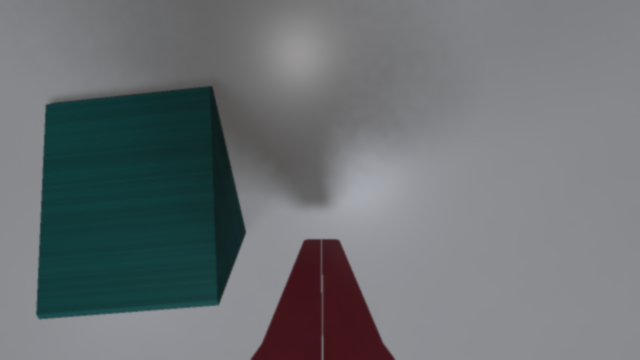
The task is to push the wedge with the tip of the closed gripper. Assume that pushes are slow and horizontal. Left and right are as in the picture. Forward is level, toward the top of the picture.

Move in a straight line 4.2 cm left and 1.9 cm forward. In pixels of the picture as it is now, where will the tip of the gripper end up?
[196, 195]

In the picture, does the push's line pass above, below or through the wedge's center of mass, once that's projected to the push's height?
Above it

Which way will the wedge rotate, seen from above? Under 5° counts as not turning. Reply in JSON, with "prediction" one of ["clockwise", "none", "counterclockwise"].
{"prediction": "counterclockwise"}

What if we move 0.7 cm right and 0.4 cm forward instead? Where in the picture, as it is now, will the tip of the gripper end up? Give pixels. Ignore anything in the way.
[340, 233]

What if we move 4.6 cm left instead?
[194, 243]
